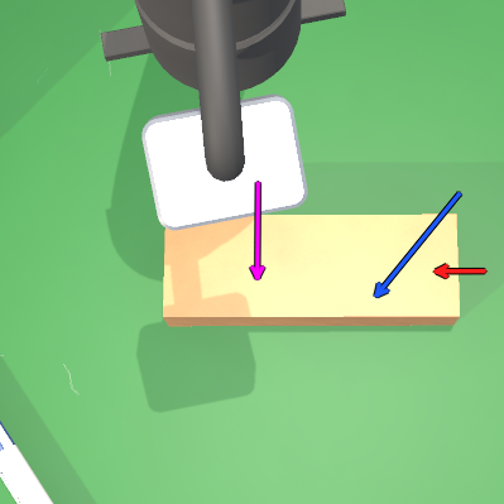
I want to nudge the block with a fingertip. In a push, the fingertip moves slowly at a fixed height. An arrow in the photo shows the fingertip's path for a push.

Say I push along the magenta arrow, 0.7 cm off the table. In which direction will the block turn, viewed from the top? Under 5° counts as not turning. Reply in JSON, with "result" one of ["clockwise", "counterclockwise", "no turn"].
{"result": "counterclockwise"}
